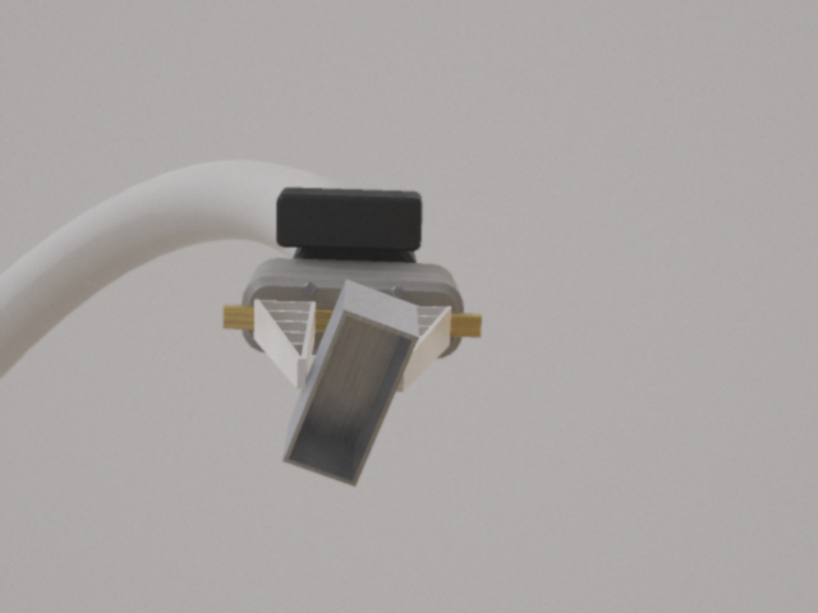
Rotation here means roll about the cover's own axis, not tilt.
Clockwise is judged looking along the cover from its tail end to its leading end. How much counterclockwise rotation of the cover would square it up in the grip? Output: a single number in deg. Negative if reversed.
-19
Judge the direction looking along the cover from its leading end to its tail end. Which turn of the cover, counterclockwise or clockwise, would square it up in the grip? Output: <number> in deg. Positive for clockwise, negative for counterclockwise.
-19
